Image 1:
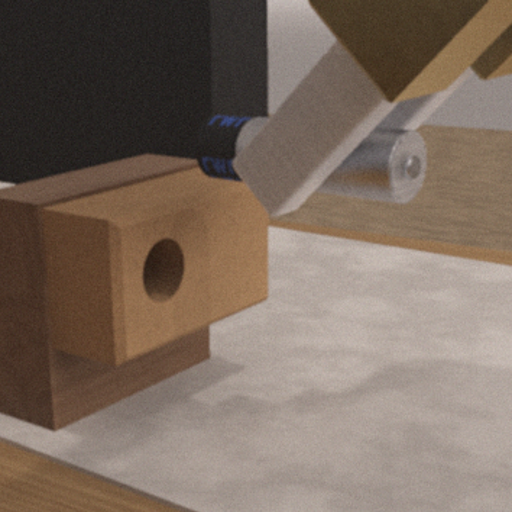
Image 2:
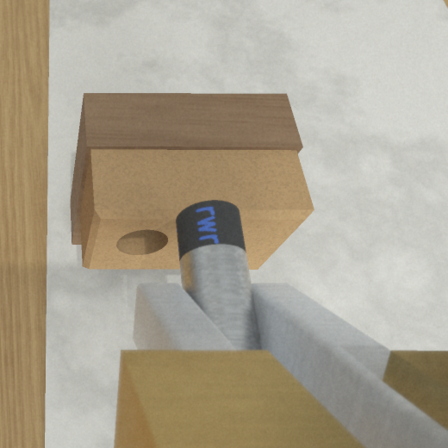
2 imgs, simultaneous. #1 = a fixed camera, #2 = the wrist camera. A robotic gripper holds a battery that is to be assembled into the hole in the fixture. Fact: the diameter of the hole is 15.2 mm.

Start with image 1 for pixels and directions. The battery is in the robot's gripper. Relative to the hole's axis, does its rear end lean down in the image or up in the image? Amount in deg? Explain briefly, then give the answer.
Tip at [215, 145]
50 mm back along its center line: [409, 167]
If it were straight, that would be at [415, 167]
The difference has a component of 1.7 px down in the image
At about 5.18 px/mm, that's 1.7 / 5.18 = 0.3 mm
Its rear end leans asin(0.3 / 50) = 0° that way
Answer: 0°
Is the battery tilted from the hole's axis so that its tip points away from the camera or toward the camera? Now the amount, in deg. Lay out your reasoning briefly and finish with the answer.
If it were straight, the battery would be seen about 53° from end-on
It's seen about 50° from end-on
Its rear end leans 53 - 50 = 3° toward the camera, so its tip points away from the camera
Answer: Away, 3°
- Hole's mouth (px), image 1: [164, 270]
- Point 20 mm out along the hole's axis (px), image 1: [232, 284]
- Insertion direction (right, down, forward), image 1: [-0.78, -0.20, 0.60]
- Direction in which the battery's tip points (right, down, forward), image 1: [-0.75, -0.20, 0.63]
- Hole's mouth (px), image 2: [142, 243]
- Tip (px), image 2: [206, 216]
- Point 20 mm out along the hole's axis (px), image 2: [148, 304]
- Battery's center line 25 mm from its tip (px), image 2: [219, 314]
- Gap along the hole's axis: 9.2 mm
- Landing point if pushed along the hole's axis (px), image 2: [201, 184]
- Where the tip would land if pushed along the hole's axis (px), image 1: [183, 142]
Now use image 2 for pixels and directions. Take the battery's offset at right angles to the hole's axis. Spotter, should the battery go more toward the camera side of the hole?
No
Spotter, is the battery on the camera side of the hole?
Yes
